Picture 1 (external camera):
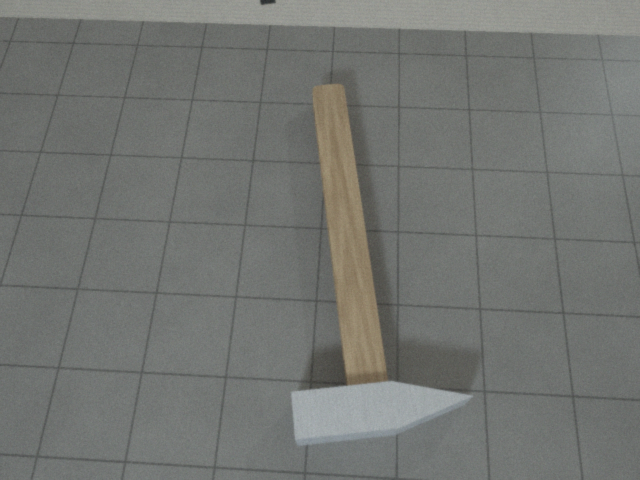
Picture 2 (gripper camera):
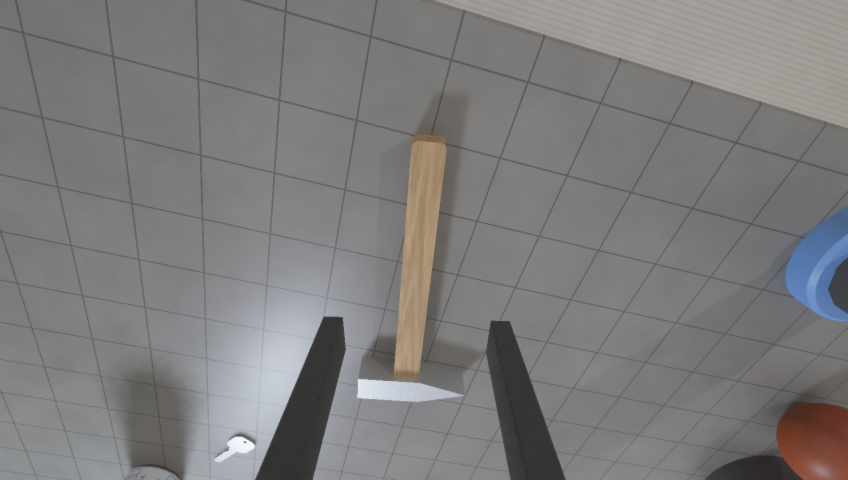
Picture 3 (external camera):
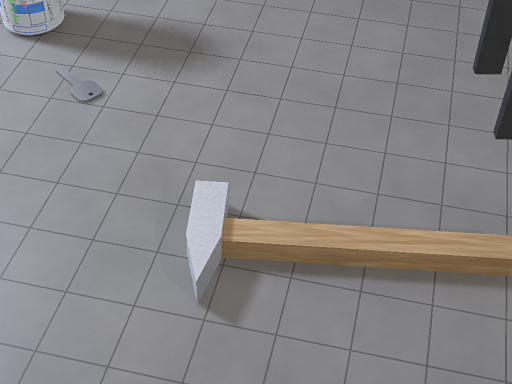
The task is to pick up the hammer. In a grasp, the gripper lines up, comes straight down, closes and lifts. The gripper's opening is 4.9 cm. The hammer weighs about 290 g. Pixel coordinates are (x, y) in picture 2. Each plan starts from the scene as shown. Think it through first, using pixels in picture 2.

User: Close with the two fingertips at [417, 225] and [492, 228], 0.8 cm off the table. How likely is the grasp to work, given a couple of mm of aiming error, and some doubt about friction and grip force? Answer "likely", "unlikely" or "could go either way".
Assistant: Way in: a finger hits the hammer at [406, 241].
Answer: unlikely

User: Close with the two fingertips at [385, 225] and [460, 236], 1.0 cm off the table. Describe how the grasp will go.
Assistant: Way in: clear.
The fingers overlap it by 0.7 cm from their tips.
Width at the pads: 2.0 cm
Once gripped, the pads press on it head-on.
Weight: about 290 g
Center of mass: [403, 368], 12.6 cm horizontally from the middle of where it's gripped
That's more twist than the pads can resist.
Answer: It swings in the fingers, since they grip too far from its center of mass.

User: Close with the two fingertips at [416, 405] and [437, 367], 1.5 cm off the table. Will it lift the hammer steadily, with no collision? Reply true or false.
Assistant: Way in: clear.
The fingers overlap it by 0.7 cm from their tips.
Width at the pads: 2.1 cm
Once gripped, the pads press on it about 10° from head-on.
Weight: about 290 g
Center of mass: [403, 368], 2.5 cm horizontally from the middle of where it's gripped
The pads can hold that.
Answer: true
